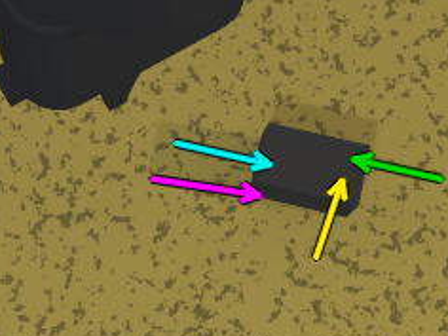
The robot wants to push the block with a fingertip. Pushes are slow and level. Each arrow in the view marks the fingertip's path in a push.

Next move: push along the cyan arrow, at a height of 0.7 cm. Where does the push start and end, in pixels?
From [176, 143] to [269, 164]

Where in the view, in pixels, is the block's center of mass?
[308, 170]

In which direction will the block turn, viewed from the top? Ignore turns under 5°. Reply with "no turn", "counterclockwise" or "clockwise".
no turn
